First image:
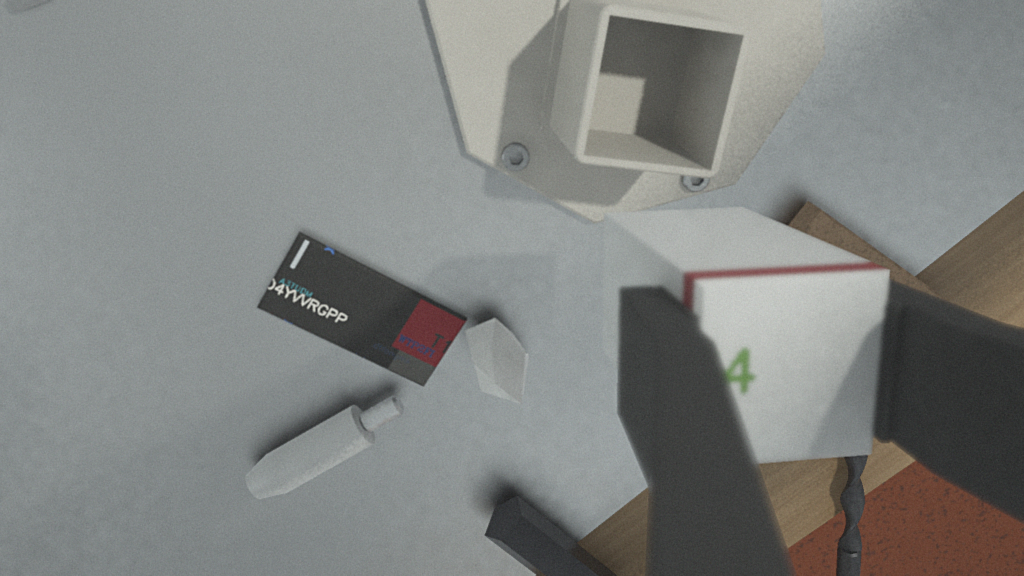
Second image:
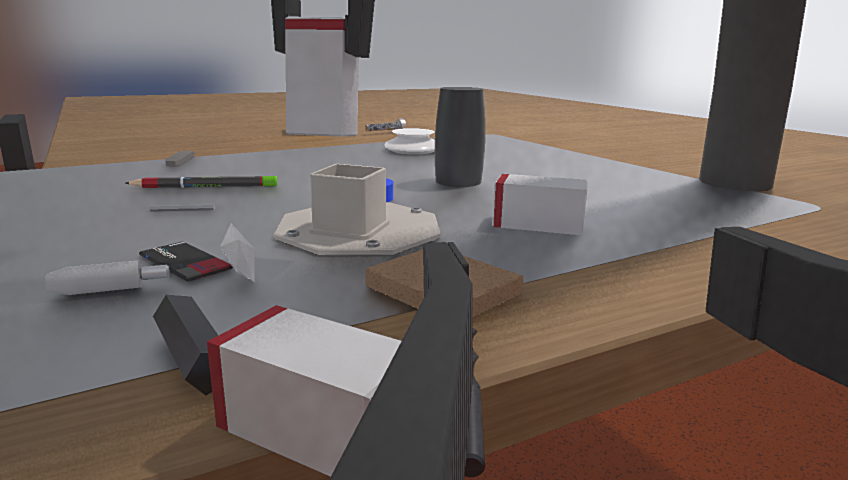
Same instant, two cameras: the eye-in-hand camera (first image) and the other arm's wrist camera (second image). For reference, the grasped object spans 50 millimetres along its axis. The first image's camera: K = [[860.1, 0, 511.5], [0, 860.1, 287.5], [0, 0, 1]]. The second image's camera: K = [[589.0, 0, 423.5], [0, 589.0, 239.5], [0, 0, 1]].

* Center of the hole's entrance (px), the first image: (662, 96)
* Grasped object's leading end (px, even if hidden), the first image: (670, 277)
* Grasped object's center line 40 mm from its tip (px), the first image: (759, 348)
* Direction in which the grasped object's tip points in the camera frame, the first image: [-0.13, -0.26, 0.96]
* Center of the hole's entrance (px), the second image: (348, 170)
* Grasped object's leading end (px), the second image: (322, 135)
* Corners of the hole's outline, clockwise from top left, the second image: (313, 173), (337, 164), (382, 168), (361, 178)
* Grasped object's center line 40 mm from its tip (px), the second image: (323, 44)
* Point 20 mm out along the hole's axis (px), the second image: (348, 131)
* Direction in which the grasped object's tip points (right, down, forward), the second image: [-0.04, 0.98, 0.18]
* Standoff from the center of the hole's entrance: 22 mm
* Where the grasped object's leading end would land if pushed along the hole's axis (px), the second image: (324, 182)
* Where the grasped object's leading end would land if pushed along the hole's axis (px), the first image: (638, 237)
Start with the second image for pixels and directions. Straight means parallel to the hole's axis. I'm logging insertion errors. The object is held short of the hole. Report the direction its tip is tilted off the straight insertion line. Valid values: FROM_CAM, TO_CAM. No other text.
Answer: TO_CAM
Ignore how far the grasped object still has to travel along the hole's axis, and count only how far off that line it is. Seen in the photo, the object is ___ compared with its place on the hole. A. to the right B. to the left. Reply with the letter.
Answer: B
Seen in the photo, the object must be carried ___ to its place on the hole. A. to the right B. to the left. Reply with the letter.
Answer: A
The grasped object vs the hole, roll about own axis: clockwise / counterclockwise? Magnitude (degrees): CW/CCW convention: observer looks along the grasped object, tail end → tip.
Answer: Counterclockwise, 9°
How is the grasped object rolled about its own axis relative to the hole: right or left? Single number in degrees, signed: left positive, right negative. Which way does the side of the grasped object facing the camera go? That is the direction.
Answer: -9
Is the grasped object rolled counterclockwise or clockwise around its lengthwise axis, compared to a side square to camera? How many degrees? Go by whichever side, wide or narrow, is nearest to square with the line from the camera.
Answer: Clockwise, 19°
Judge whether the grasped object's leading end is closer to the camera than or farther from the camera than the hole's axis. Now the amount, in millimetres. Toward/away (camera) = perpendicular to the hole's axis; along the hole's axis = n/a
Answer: Closer, 26 mm
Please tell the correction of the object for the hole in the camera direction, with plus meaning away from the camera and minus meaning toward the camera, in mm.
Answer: +26 mm
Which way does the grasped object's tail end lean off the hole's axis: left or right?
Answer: Right
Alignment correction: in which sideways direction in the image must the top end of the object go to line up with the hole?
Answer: Left
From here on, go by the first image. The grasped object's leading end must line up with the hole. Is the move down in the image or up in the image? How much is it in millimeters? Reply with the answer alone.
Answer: Up, 29 mm
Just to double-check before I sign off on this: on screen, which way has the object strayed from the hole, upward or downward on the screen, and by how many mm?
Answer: Downward, 29 mm
